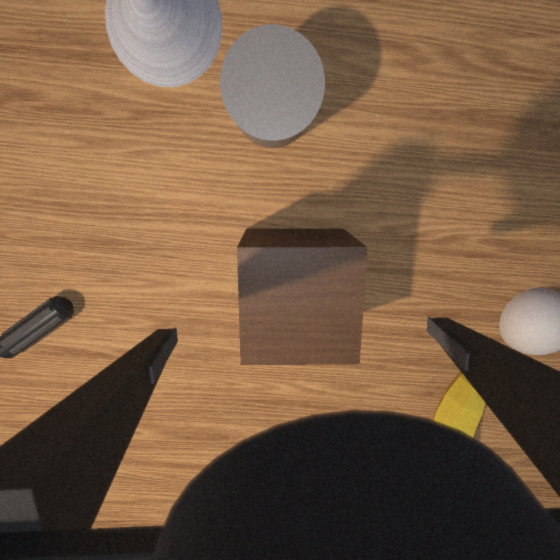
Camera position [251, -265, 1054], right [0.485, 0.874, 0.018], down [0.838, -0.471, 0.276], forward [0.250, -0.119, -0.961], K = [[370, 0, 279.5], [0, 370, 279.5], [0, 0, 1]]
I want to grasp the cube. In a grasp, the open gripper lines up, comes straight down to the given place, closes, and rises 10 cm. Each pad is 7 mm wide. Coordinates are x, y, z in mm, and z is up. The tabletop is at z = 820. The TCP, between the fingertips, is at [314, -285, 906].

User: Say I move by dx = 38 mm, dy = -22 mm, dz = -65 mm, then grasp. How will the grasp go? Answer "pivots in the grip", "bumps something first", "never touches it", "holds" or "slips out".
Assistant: never touches it

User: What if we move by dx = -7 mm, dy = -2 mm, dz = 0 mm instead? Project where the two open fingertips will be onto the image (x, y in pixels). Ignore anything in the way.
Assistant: [163, 322] and [416, 311]

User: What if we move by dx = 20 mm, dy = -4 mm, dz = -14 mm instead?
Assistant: [201, 358] and [423, 349]

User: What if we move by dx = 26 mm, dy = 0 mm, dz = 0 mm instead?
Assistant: [209, 380] and [449, 370]

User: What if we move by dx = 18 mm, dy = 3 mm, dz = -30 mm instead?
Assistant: [216, 335] and [422, 327]

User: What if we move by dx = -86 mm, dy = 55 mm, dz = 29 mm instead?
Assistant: [147, 42] and [530, 29]

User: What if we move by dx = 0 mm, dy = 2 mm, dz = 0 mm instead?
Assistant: [180, 332] and [430, 322]

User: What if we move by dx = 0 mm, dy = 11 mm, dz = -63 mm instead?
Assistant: [218, 281] and [400, 274]
